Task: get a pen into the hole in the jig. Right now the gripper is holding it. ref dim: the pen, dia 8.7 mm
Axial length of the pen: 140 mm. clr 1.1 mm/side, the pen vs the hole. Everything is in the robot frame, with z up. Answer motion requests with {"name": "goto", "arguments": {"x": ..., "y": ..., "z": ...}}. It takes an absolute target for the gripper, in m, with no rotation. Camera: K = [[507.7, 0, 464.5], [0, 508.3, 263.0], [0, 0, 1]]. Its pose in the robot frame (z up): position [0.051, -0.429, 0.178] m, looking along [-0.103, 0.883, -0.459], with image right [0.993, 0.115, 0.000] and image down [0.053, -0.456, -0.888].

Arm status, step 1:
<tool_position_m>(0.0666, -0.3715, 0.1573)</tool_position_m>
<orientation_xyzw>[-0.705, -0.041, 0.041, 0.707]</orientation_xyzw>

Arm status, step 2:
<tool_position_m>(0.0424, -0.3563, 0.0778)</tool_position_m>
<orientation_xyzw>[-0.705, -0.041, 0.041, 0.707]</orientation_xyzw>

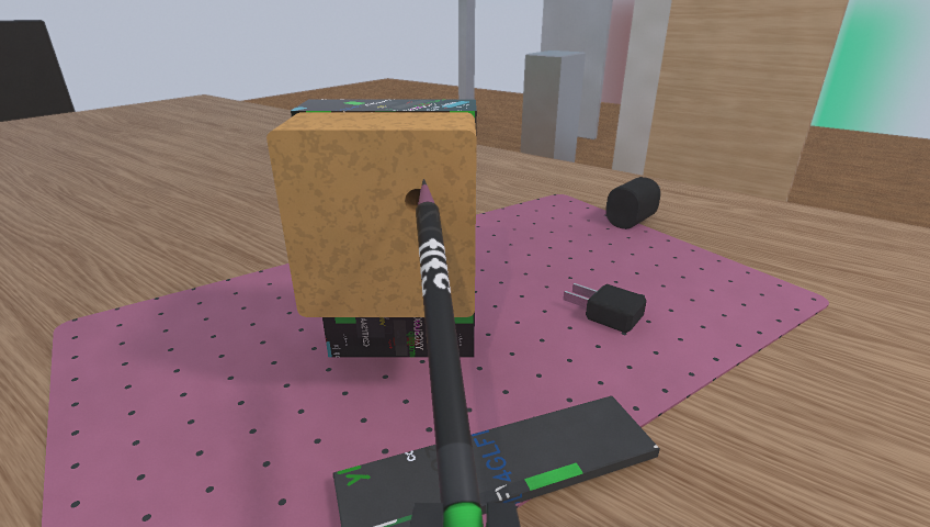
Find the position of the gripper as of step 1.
(0.0666, -0.3715, 0.1573)
